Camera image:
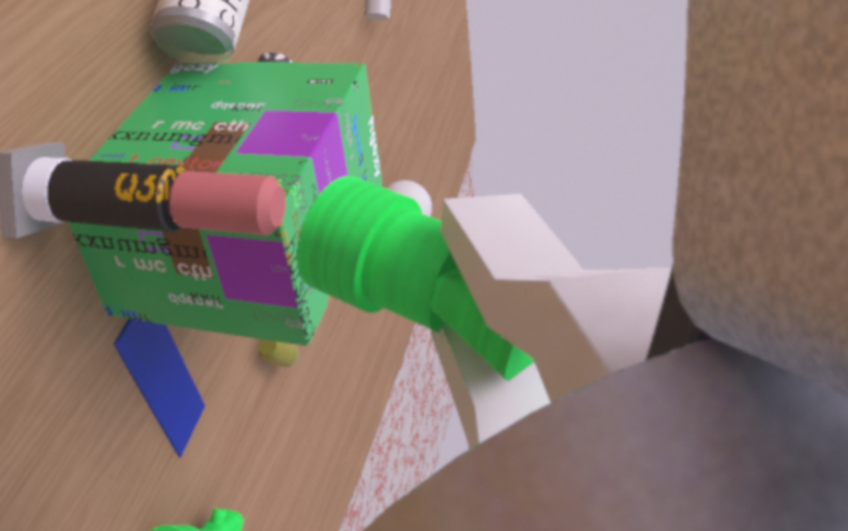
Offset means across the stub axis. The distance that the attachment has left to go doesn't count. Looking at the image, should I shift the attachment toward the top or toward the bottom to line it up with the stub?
Shift it toward the top of the image.
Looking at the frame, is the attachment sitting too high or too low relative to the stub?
Too low
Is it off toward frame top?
No
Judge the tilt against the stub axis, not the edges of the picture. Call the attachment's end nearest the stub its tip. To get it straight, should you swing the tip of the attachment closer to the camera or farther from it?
closer
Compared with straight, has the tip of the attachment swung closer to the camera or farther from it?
farther
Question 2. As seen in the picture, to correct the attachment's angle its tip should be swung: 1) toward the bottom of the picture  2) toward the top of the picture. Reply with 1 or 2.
1
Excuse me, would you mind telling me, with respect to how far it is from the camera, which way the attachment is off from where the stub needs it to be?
Too near the camera
